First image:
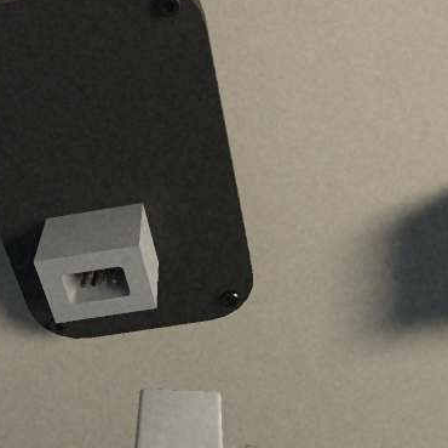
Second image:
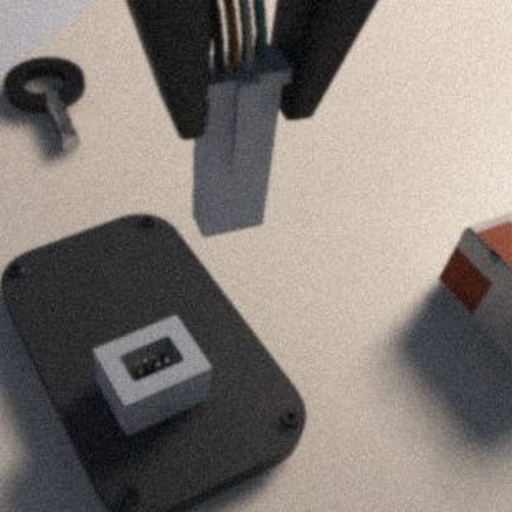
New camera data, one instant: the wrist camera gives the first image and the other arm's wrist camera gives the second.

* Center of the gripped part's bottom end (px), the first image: (179, 405)
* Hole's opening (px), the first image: (96, 285)
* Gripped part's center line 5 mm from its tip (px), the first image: (178, 438)
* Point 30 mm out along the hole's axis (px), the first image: (71, 436)
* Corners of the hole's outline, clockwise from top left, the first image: (60, 275), (122, 265), (131, 295), (70, 304)
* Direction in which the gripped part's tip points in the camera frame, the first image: [0.03, -0.40, 0.91]
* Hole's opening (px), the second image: (151, 358)
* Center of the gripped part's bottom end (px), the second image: (227, 219)
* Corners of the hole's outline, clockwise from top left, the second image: (118, 356), (168, 335), (185, 360), (133, 382)
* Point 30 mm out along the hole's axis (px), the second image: (151, 257)
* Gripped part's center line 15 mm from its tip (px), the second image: (232, 148)
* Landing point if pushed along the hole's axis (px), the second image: (214, 321)
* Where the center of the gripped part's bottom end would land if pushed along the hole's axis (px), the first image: (179, 262)
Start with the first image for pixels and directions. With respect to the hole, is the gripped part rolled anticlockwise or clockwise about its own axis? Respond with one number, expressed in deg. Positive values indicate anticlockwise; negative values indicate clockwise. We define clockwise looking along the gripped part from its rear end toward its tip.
-12
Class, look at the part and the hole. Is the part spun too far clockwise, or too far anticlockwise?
clockwise
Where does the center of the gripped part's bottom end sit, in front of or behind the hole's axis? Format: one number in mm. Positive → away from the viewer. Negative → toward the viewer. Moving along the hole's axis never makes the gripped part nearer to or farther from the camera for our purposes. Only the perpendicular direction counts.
-6.6
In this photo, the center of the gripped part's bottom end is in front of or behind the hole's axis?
In front
